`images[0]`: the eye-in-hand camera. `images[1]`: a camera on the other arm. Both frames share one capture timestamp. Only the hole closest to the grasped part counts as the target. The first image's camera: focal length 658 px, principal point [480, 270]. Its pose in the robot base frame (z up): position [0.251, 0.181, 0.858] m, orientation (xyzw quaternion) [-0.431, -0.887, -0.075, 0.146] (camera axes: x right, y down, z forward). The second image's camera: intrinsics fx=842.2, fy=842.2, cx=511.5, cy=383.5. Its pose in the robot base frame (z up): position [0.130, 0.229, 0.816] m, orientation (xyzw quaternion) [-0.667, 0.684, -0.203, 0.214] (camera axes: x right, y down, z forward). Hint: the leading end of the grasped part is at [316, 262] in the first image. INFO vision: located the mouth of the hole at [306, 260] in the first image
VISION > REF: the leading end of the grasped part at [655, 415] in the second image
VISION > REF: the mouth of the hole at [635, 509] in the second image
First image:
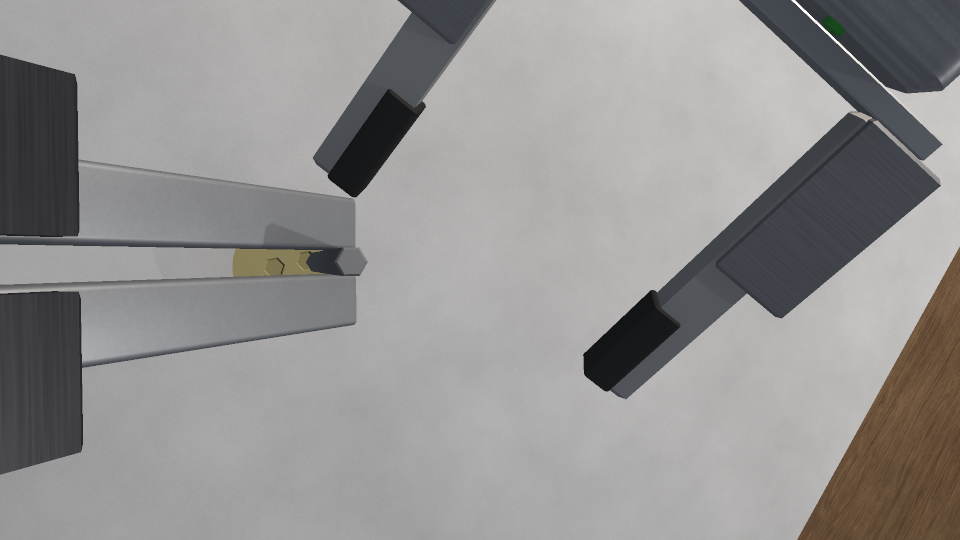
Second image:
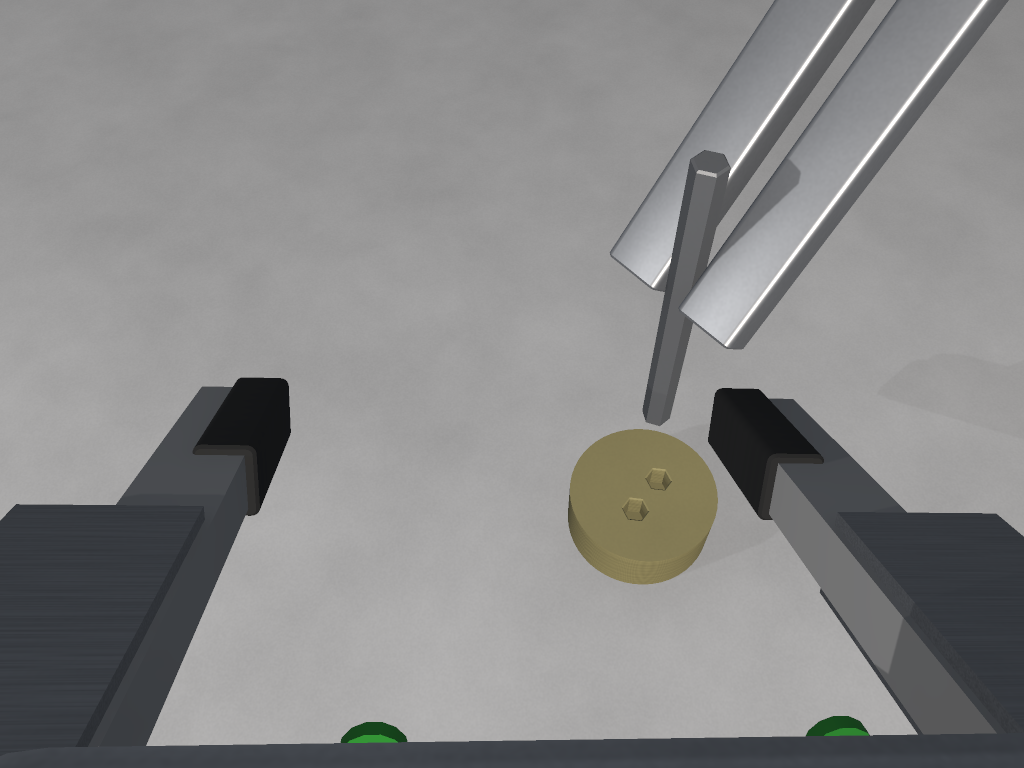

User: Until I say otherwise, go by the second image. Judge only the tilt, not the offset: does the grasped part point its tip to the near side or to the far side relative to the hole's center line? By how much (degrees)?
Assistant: 0°

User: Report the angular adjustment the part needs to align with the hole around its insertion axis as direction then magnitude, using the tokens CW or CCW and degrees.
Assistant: CCW 12

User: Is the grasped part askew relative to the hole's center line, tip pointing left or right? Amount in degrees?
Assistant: 0°

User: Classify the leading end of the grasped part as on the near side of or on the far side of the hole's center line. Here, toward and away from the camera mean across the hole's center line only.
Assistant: far side

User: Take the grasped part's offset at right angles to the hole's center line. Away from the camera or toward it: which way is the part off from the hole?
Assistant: away
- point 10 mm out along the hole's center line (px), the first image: [308, 260]
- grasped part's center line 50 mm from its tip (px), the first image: [335, 261]
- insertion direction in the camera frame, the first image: [-0.32, -0.01, 0.95]
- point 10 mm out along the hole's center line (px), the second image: [639, 493]
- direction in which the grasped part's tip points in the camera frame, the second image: [0.03, 0.56, 0.83]
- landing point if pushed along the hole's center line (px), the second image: [635, 506]
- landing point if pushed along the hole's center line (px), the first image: [305, 262]
